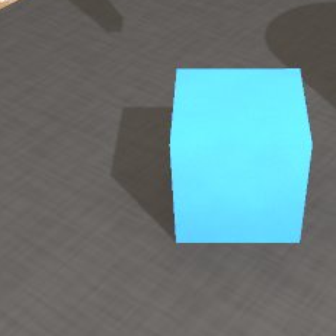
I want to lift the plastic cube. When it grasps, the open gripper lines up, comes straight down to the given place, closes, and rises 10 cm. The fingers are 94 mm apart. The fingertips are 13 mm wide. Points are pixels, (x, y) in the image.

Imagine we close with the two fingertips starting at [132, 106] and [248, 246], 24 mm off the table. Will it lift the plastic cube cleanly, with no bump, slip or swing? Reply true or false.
false
